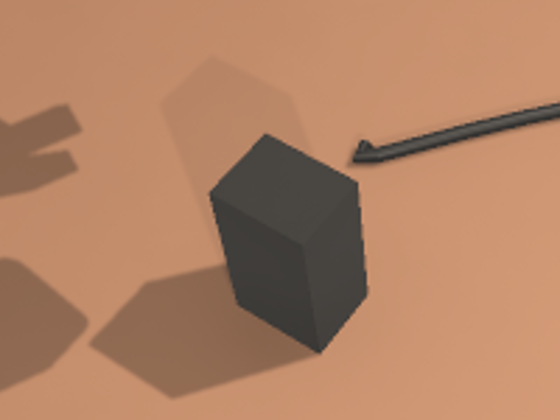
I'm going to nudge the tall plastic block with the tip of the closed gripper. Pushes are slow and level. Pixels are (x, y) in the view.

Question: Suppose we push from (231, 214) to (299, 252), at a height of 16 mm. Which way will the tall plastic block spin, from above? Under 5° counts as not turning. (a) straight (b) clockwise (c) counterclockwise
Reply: b

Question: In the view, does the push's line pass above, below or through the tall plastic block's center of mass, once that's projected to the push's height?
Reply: Above it

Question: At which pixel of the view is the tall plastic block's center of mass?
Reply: (293, 247)

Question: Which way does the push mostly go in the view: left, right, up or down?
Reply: right
